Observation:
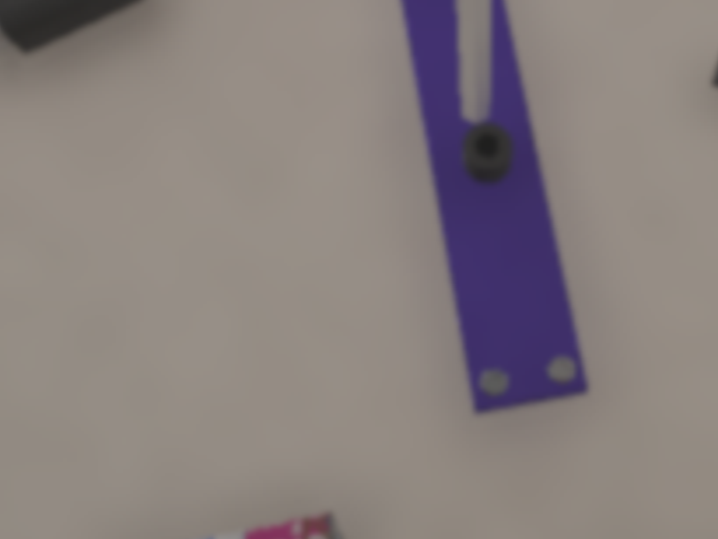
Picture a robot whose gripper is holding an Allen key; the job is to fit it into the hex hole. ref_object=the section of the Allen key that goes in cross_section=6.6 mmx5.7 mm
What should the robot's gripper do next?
Tilt the Allen key's tail end 3° to the near side, pivoting on its tip. Twist it 9° counterclockwise, as seen from its tail end. Shift the Allen key 2.7 mm right. Then guide it straight in.
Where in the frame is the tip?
(475, 110)
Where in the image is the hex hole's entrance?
(487, 145)
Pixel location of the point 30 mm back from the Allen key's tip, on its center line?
(474, 23)
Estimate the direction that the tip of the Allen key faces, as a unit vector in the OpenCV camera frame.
[-0.06, 0.31, 0.95]
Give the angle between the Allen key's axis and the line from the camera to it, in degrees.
31°
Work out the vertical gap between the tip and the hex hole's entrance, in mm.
17.4 mm
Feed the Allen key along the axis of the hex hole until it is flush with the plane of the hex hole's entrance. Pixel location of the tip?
(476, 146)
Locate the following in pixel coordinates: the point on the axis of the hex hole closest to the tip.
(488, 109)
